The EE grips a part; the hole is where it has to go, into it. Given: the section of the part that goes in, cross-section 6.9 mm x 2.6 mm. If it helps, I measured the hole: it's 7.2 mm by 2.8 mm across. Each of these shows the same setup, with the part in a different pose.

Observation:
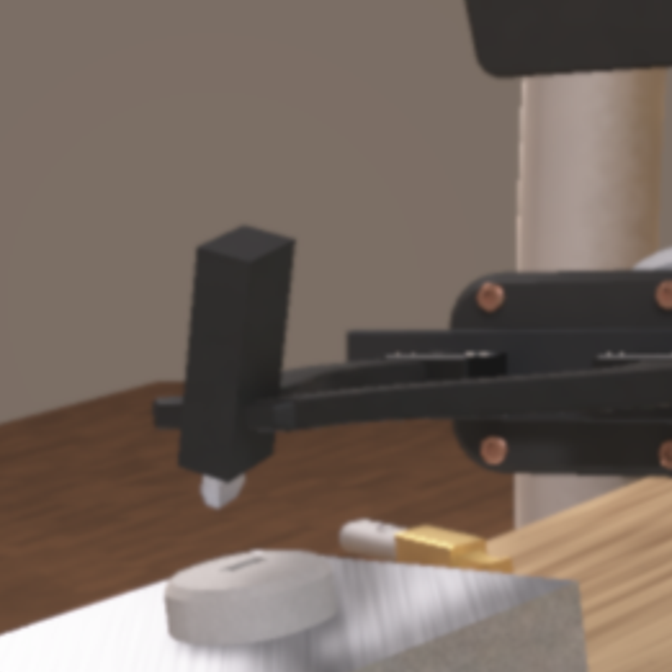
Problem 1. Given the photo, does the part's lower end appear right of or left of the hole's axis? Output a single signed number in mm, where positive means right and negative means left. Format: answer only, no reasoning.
-2.0
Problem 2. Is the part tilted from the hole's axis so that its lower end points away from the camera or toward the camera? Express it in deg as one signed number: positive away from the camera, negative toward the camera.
14.9
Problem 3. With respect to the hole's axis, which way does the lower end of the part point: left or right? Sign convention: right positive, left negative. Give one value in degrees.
-11.4
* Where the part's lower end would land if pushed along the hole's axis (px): [229, 565]
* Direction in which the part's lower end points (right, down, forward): [-0.09, 0.93, 0.35]

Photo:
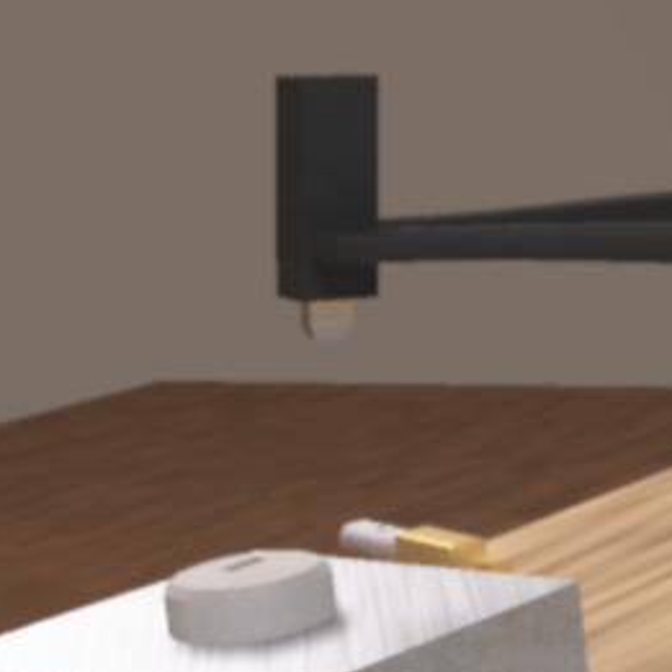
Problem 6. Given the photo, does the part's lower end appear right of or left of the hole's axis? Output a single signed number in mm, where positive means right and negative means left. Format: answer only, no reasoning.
15.4
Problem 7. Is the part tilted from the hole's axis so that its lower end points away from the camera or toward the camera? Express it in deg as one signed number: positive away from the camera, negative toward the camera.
1.2
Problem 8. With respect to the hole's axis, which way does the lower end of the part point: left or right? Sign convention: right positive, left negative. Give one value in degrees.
-6.4
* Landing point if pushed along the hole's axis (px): [349, 524]
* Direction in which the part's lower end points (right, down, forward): [0.01, 0.99, 0.13]

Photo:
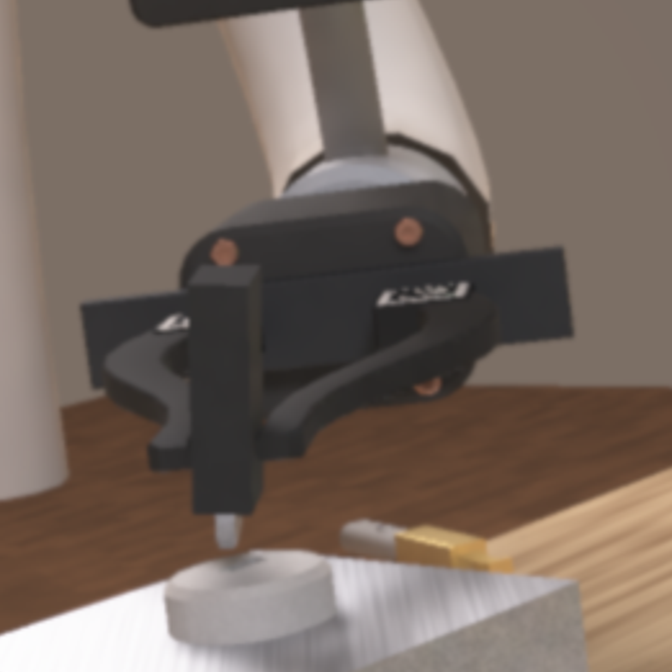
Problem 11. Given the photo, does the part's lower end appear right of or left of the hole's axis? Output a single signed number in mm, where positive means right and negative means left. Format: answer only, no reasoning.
-1.6
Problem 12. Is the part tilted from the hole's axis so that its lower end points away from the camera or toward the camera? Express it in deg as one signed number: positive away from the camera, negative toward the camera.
6.9
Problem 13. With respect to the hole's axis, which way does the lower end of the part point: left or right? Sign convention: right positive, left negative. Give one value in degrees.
-5.6
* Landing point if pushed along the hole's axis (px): [232, 567]
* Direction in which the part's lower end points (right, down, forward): [0.02, 0.97, 0.23]

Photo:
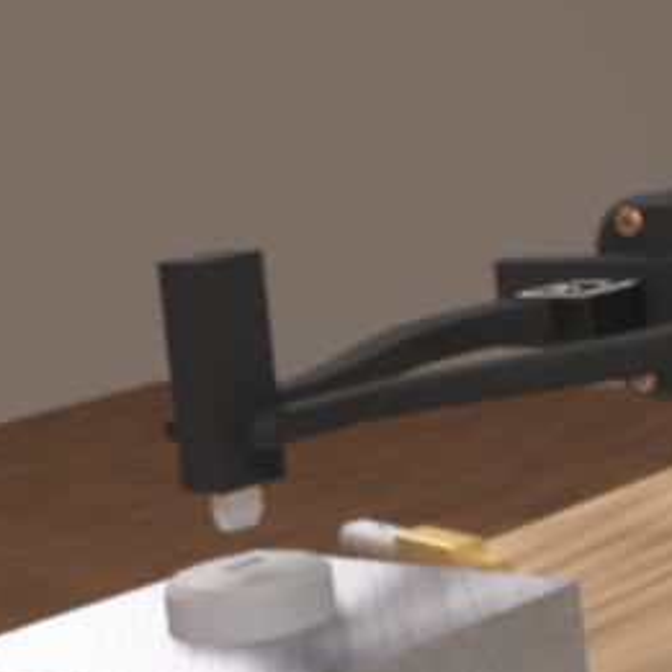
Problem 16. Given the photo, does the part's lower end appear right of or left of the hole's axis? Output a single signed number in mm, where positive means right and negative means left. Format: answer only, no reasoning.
0.0
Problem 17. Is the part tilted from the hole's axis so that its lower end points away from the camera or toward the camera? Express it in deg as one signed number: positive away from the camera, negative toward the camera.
0.2
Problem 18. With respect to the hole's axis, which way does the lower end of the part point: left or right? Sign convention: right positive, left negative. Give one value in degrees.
-0.7
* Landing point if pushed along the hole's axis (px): [244, 564]
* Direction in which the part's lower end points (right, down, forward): [0.11, 0.99, 0.11]

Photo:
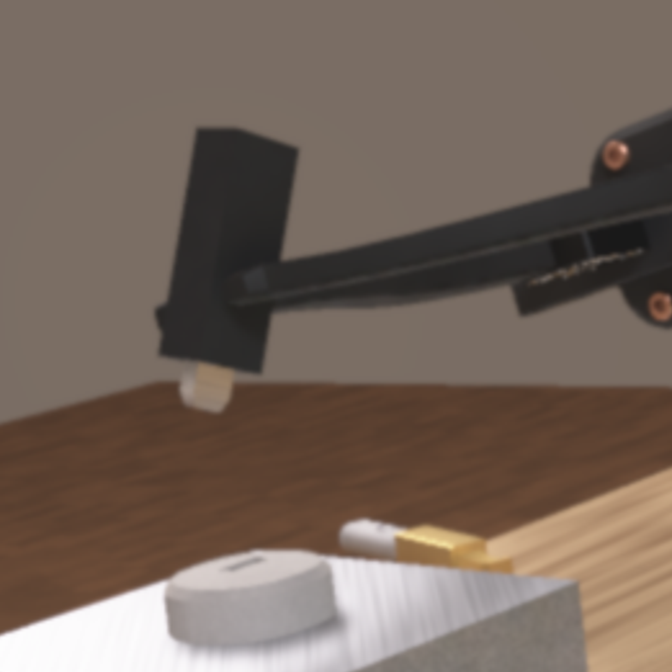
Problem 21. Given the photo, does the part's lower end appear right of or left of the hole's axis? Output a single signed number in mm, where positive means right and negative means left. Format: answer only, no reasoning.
-3.0
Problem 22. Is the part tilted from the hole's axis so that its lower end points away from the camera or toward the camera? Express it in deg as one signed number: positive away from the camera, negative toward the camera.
-11.1
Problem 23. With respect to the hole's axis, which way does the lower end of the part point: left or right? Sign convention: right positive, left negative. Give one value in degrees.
-16.5
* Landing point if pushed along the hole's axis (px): [222, 571]
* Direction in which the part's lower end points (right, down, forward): [-0.17, 0.98, -0.08]
